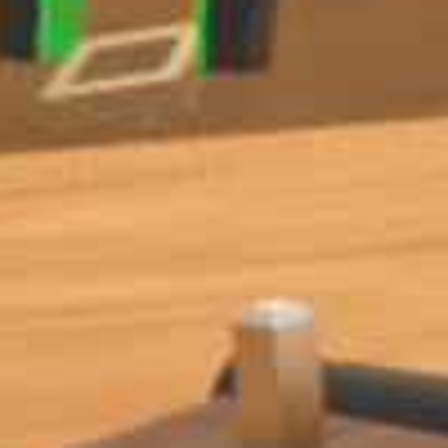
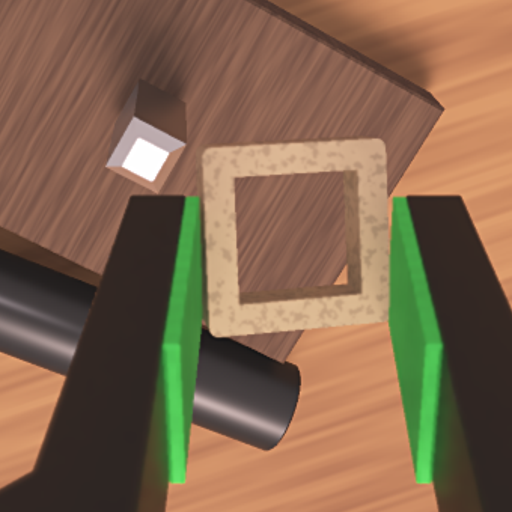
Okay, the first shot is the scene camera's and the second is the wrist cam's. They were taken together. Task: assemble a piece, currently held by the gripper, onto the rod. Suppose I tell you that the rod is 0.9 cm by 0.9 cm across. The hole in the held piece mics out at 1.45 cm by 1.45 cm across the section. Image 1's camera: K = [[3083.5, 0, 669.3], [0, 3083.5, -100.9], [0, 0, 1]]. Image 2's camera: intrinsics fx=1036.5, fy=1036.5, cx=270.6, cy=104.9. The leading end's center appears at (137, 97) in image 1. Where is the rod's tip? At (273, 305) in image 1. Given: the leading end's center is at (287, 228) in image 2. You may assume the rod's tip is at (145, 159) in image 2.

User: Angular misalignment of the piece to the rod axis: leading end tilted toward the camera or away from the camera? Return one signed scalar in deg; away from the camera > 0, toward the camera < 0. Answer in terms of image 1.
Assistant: +11
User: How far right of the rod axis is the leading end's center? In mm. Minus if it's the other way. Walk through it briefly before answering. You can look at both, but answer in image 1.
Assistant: Leading end at (137, 97), rod at (273, 305)
Gap along the axis ≈ 32.1 mm
Pushed straight on, it lands at (152, 310)
Its miss has a component of 120.4 px left
Scale that way ≈ 6.8 px/mm
Offset = 120.4 / 6.8 = 17.7 mm
Answer: -17.7
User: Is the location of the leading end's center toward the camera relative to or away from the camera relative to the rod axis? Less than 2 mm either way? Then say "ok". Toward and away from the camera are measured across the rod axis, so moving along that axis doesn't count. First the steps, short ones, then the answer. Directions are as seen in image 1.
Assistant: Image 1: leading end at (137, 97), rod at (273, 305)
Image 2: leading end at (287, 228), rod at (145, 159)
Let g be the gap along the axis, d the offset away from image 1's camera, and s the offset to the right in image 1
s ≈ -17.7 mm
In image 1 it looks 32.0 mm out along the axis: 0.97 g + 0.23 d = 32.0
In image 2 it looks 6.5 mm out along the axis: 0.32 g + 0.87 d + 0.39 s = 6.5
Solving: g = 32.1 mm, d = 3.6 mm
Answer: away
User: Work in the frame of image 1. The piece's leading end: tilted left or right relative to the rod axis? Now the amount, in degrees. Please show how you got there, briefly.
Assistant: Leading end at (137, 97)
10 mm back along its center line: (120, 36)
If it were straight, that would be at (132, 30)
The difference has a component of 12.8 px left
At about 6.9 px/mm, that's 12.8 / 6.9 = 1.9 mm
Its tail end leans asin(1.9 / 10) = 11° that way, so its leading end points right
Answer: 11° right
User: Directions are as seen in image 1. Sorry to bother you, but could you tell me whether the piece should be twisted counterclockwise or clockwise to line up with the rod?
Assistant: Clockwise
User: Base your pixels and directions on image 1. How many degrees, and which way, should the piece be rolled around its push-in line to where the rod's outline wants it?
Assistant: 31° clockwise.
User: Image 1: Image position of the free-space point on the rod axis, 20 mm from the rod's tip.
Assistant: (264, 173)
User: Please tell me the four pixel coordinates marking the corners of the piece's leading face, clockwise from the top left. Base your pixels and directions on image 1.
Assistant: (88, 79), (222, 58), (189, 116), (49, 138)
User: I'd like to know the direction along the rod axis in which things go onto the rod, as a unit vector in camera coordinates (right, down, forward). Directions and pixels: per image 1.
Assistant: [0.05, 0.99, 0.11]
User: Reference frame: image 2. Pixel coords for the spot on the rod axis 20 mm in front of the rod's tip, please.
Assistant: (140, 208)
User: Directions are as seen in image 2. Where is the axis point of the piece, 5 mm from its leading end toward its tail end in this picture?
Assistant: (296, 234)
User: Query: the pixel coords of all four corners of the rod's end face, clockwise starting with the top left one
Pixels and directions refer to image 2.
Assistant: (138, 138), (168, 153), (152, 181), (122, 166)
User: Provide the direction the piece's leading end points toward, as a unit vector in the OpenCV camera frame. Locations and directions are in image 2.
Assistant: [-0.20, -0.03, 0.98]
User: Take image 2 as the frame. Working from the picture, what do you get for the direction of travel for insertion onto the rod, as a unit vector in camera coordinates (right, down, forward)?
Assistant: [-0.08, -0.27, 0.96]
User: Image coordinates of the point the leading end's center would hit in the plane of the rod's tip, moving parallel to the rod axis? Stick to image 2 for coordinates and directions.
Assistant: (266, 146)
